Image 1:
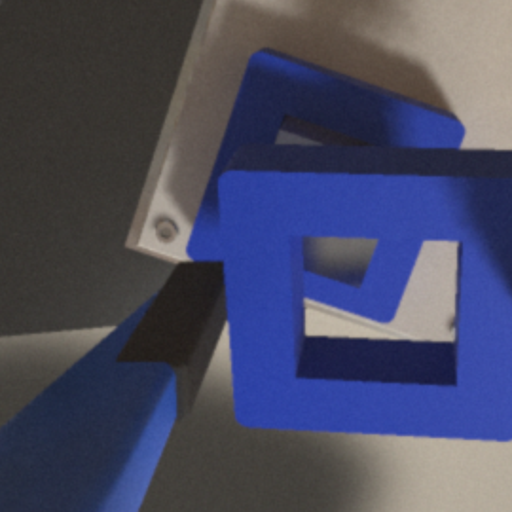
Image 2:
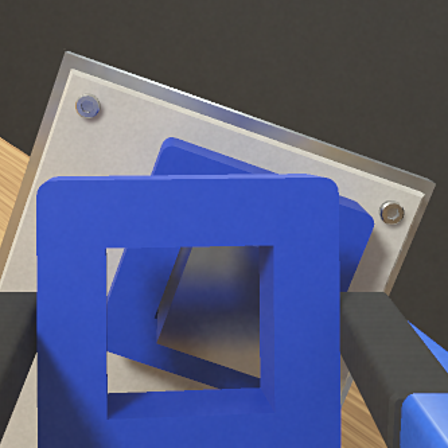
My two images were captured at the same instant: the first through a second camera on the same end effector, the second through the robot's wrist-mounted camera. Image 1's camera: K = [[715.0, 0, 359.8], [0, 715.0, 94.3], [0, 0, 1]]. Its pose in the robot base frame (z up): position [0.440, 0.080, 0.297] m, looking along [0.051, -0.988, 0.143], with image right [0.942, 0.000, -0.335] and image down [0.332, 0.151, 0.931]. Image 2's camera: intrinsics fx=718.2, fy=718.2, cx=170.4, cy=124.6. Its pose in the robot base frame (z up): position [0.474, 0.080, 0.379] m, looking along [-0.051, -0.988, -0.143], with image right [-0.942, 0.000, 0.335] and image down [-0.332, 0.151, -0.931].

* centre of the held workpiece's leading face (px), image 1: [379, 273]
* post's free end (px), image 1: [320, 210]
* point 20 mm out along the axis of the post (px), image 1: [312, 253]
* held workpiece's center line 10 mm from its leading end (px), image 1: [375, 312]
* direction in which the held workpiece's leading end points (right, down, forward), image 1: [0.08, -0.31, 0.95]
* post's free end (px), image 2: [238, 306]
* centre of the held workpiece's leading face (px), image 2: [183, 313]
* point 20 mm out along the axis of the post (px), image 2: [250, 361]
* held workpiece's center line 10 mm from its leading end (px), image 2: [191, 331]
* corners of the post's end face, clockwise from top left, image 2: [199, 227], [321, 269], [275, 383], [156, 343]
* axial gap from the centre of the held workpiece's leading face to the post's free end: 14.9 mm
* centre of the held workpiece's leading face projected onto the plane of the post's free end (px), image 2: [182, 278]
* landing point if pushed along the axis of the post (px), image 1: [376, 239]

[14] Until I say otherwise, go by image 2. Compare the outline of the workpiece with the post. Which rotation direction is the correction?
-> Clockwise

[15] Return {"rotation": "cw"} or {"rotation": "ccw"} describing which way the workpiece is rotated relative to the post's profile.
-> {"rotation": "ccw"}

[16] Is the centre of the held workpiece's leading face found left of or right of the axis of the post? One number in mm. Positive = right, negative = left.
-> -8.9

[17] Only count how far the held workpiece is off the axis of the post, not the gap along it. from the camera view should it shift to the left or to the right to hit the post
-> to the right

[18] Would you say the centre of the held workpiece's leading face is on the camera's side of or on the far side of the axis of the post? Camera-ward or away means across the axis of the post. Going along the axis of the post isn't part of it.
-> camera's side

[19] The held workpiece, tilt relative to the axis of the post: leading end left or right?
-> left

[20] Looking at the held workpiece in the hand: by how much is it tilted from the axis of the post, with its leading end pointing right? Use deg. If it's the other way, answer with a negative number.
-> -6

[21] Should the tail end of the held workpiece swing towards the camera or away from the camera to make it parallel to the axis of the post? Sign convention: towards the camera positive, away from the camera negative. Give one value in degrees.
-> -9

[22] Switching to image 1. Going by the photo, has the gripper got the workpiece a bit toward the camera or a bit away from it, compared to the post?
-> A bit away from the camera, 4.8 mm.
